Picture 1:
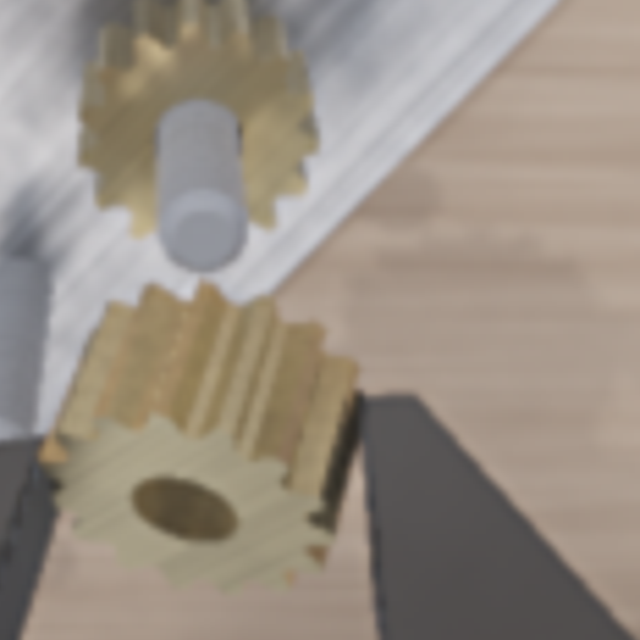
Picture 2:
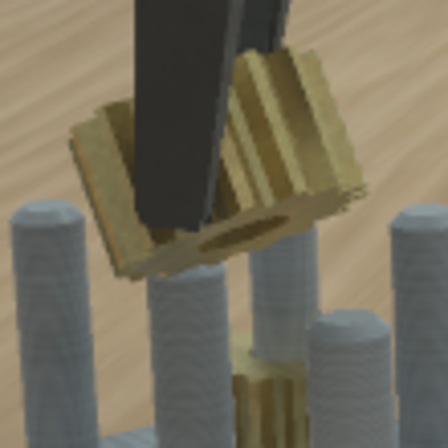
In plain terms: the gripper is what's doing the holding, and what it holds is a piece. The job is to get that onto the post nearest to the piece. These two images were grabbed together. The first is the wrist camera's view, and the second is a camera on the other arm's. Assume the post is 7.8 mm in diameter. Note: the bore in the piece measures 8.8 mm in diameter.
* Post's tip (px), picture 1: (203, 238)
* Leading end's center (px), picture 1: (227, 376)
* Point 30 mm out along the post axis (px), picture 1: (213, 425)
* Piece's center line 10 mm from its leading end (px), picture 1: (195, 476)
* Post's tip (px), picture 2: (347, 316)
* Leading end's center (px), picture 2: (243, 233)
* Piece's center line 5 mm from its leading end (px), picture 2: (224, 181)
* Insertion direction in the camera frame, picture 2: [0.01, 0.96, 0.26]
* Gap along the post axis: 8.0 mm
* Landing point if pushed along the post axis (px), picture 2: (248, 319)
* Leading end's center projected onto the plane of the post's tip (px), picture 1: (224, 330)
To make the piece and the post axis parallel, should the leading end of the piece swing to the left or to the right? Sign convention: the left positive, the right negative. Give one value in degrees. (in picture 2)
+17.0
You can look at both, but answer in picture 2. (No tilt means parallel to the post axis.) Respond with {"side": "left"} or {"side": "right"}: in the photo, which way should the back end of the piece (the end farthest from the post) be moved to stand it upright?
{"side": "right"}
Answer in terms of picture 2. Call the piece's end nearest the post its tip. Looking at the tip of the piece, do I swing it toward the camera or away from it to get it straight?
Away
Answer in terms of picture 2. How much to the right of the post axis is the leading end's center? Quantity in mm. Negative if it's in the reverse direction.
-8.9
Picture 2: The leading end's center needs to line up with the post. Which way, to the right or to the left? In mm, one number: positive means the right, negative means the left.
+8.9
